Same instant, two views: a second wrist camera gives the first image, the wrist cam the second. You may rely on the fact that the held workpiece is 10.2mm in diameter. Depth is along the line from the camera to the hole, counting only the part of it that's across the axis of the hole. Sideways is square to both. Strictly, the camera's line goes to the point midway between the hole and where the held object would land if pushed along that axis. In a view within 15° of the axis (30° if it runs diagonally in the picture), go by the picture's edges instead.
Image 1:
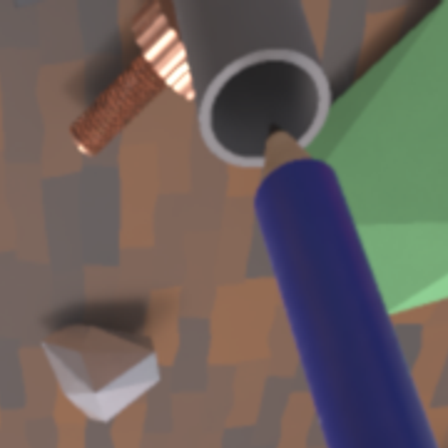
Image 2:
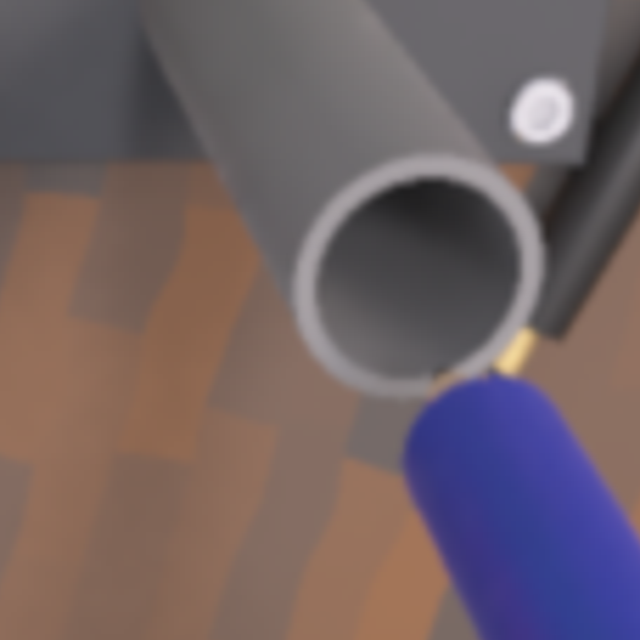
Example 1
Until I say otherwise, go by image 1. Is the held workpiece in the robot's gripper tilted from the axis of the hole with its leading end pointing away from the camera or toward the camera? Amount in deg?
Toward, 2°
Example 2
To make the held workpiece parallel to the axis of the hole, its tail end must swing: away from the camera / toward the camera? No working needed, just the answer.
Toward
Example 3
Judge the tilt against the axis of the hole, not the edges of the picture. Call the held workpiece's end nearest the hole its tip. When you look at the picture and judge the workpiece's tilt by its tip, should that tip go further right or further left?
The tip should go further right.
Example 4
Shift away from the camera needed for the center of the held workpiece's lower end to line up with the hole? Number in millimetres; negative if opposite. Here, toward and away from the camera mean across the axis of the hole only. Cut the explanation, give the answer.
3.4
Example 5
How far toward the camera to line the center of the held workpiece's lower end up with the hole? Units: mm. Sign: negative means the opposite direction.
-3.4
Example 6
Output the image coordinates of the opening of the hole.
(264, 111)
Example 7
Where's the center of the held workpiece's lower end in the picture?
(273, 126)
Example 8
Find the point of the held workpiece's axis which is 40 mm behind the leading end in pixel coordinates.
(352, 362)
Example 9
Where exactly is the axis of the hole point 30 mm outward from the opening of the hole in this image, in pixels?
(305, 266)
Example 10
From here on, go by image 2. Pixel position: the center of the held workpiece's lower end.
(440, 376)
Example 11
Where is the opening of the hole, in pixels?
(418, 280)
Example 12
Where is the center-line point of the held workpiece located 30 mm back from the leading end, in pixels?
(550, 572)
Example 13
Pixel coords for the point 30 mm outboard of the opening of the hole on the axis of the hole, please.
(540, 468)
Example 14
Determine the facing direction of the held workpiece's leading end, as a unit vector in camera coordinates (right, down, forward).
[-0.05, -0.53, 0.85]
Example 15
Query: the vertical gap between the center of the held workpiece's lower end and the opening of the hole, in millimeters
8.2 mm
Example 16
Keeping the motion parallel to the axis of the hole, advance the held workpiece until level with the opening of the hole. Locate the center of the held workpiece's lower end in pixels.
(411, 329)
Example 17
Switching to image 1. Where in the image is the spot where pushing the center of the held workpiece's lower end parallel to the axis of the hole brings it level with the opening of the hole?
(262, 87)
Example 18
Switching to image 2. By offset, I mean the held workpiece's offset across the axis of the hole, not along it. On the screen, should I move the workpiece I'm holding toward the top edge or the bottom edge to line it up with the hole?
top
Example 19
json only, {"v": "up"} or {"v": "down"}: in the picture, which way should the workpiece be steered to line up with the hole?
{"v": "up"}
